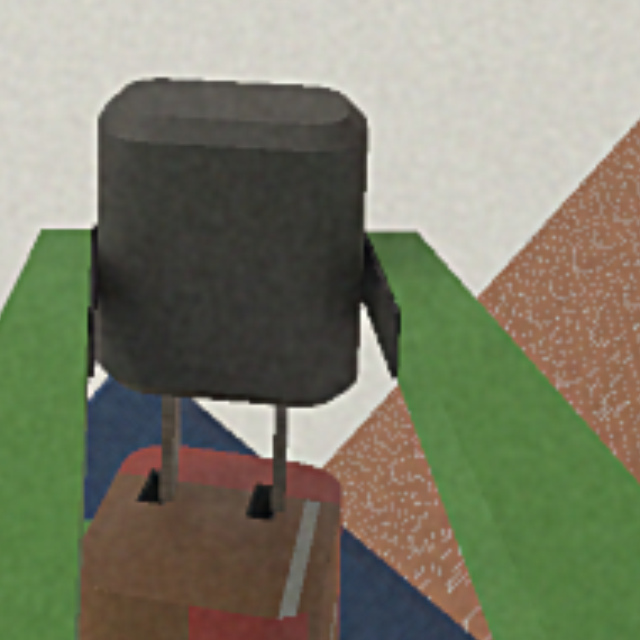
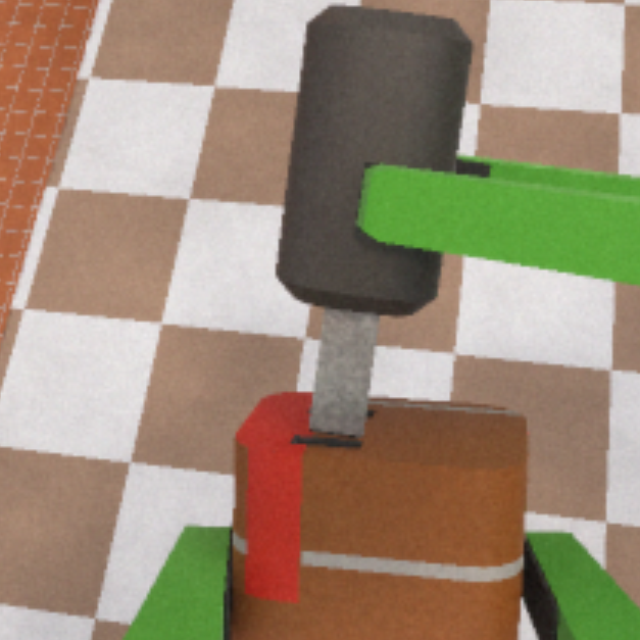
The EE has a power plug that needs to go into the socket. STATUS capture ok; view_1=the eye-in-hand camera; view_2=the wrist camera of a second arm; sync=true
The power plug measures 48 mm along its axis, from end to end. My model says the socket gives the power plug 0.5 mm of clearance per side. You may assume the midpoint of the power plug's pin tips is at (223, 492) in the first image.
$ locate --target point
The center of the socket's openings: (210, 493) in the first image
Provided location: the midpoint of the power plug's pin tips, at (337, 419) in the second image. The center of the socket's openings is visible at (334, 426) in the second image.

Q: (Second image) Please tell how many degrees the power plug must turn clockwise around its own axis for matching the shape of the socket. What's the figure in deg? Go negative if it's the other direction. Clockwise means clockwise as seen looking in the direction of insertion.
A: 6
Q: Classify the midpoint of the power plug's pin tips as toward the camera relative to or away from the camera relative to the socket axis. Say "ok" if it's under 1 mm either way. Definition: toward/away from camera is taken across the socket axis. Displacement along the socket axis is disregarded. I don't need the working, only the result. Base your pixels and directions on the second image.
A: Away
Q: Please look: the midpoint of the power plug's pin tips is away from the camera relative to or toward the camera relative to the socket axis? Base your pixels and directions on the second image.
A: Away
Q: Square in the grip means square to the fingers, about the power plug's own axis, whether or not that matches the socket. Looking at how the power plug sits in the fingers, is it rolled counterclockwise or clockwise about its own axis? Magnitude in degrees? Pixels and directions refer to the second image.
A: Clockwise, 9°
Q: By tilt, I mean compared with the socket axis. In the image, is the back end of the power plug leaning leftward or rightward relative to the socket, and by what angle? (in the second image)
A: Rightward, 6°
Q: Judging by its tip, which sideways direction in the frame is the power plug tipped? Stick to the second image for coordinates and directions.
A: Left
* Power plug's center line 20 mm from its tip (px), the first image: (227, 333)
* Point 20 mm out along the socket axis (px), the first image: (213, 328)
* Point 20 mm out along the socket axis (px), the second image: (339, 259)
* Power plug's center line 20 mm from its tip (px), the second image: (359, 255)
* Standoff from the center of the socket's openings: 0.4 mm
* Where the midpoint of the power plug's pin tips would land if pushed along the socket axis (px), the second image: (336, 422)
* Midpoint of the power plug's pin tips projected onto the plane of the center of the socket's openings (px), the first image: (223, 496)
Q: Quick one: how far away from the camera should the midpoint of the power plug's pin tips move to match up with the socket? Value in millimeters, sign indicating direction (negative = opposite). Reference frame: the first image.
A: 0.3
